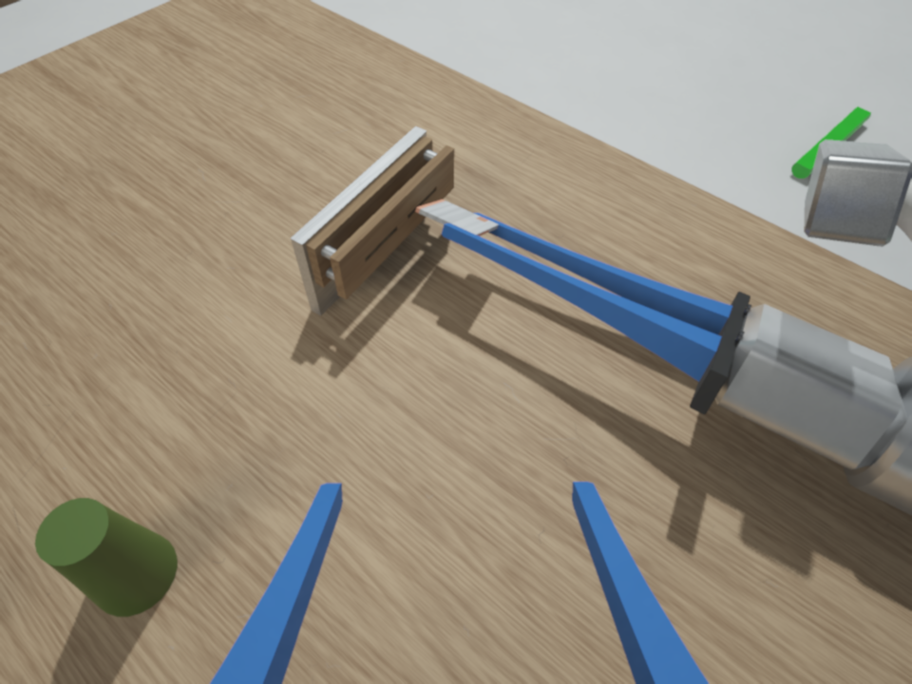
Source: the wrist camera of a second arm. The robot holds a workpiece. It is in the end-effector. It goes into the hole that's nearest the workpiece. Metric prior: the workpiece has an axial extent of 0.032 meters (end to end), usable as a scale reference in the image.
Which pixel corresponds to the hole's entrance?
(422, 202)

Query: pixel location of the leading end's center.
(429, 205)

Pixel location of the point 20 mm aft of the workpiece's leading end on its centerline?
(464, 221)

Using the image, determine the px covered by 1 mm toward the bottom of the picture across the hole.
2.1

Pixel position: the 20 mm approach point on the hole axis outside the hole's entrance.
(457, 218)

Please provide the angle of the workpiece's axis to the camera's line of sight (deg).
65°

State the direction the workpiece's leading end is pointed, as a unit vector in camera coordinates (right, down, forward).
[-0.84, -0.44, 0.30]

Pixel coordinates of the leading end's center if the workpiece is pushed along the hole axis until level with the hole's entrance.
(421, 201)

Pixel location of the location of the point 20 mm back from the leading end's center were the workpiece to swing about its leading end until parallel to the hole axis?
(464, 221)

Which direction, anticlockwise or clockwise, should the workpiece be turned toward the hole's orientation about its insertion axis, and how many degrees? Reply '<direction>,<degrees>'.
anticlockwise,27

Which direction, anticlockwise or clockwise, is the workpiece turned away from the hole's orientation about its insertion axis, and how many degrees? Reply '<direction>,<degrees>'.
clockwise,27

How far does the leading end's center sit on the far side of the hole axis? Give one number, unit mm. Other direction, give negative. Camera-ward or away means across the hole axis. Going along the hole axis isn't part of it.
-1.0

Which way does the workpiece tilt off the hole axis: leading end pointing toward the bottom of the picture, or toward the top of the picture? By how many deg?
0°
